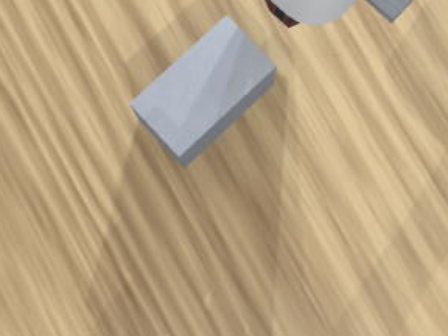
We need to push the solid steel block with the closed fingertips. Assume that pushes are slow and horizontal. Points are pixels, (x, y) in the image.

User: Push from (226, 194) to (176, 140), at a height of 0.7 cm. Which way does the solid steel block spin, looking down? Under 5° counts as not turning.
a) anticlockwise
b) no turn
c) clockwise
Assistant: c
